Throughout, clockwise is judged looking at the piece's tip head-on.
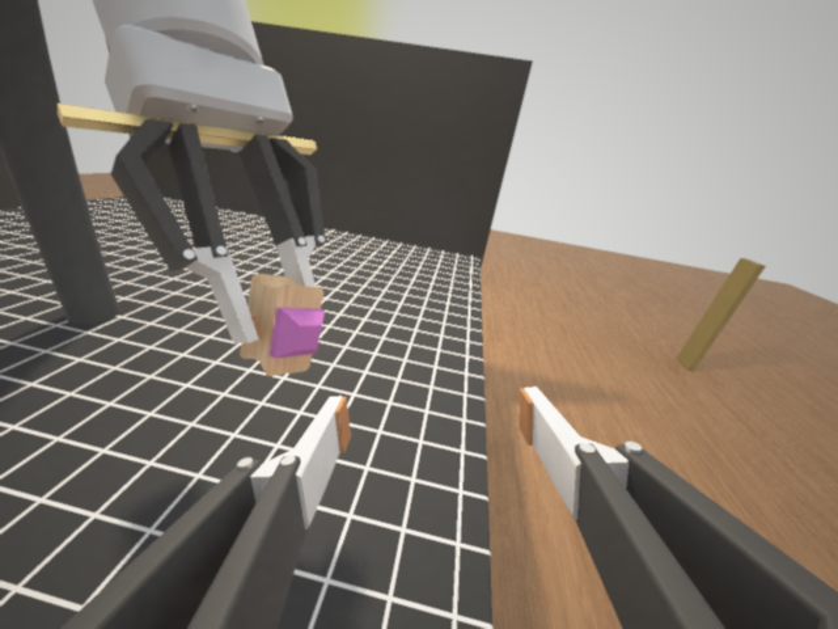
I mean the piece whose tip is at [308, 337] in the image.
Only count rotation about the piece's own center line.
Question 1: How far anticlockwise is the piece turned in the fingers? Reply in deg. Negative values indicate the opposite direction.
-17
